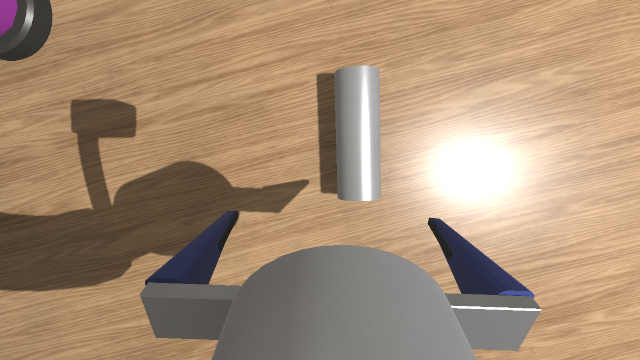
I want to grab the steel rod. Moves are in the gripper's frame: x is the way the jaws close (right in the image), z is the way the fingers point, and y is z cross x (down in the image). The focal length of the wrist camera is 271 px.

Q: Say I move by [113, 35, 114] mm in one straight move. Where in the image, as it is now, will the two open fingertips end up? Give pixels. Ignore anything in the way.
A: [386, 184] and [493, 187]

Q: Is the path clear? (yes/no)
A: no
